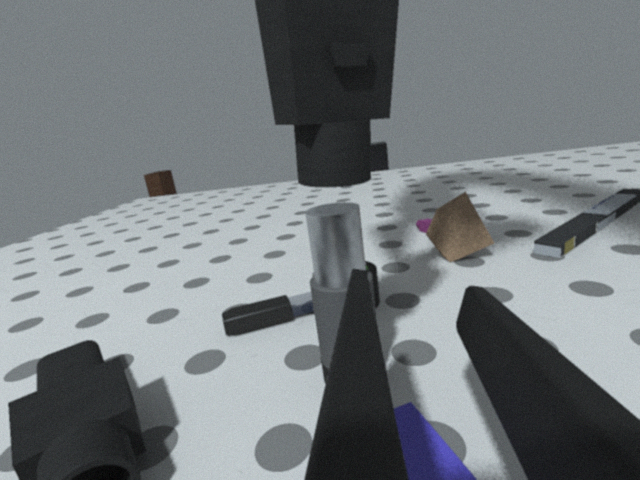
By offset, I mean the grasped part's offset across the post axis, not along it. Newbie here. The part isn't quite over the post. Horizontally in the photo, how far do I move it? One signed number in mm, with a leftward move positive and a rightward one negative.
+2.1 mm
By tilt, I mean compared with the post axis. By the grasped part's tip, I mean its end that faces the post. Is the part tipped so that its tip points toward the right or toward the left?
Its tip points toward the left.
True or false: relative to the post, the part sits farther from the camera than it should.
False
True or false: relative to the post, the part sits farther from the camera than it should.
False
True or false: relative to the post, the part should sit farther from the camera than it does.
True
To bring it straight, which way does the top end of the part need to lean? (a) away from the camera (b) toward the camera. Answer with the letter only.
a
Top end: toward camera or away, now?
toward
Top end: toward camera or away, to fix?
away
